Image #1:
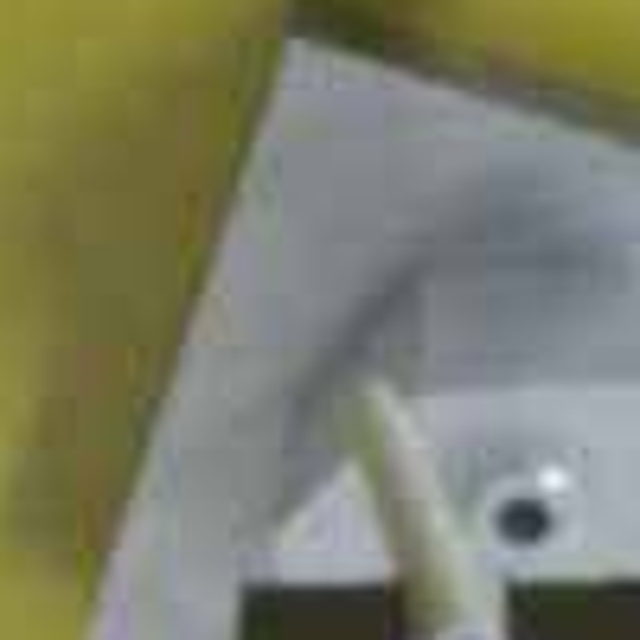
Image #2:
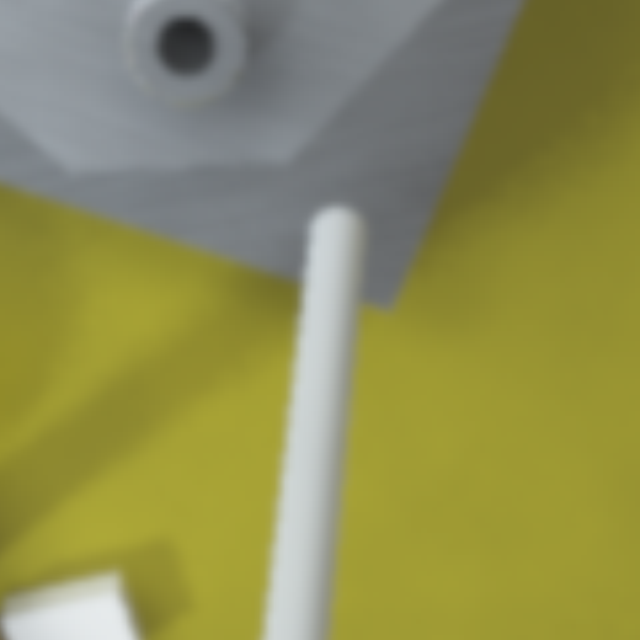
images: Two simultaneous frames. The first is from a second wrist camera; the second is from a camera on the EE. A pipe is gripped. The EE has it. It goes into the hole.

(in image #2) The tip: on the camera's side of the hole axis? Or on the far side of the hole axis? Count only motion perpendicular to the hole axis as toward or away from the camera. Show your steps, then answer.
Image #2: tip at (339, 229), hole at (186, 46)
Image #1: tip at (369, 405), hole at (524, 521)
Let g be the gap along the axis, d the offset away from image #2's camera, and s the offset to the right in image #2
s ≈ 16.8 mm
In image #2 it looks 18.3 mm out along the axis: 0.28 g + 0.95 d - 0.12 s = 18.3
In image #1 it looks -13.6 mm out along the axis: 0.58 g - 0.82 d - 0.04 s = -13.6
Solving: g = 5.6 mm, d = 19.7 mm
Final answer: Far side
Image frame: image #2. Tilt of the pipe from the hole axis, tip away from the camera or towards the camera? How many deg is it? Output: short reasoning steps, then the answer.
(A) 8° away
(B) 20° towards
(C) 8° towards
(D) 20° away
If it were straight, the pipe would be seen about 22° from end-on
It's seen about 42° from end-on
Its rear end leans 42 - 22 = 20° away from the camera, so its tip points towards the camera
Final answer: B
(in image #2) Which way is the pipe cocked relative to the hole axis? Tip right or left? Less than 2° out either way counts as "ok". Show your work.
Tip at (339, 229)
50 mm back along its center line: (304, 569)
If it were straight, that would be at (361, 429)
The difference has a component of 56.7 px left
At about 10.32 px/mm, that's 56.7 / 10.32 = 5.5 mm
Its rear end leans asin(5.5 / 50) = 6° that way, so its tip points right
Final answer: Right
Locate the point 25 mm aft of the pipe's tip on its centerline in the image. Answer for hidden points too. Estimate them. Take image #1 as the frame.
(389, 458)
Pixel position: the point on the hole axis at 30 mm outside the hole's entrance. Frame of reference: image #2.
(178, 136)
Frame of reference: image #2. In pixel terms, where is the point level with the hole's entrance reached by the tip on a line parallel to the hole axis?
(337, 211)
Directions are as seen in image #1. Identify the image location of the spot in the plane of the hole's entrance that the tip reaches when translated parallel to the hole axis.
(369, 378)
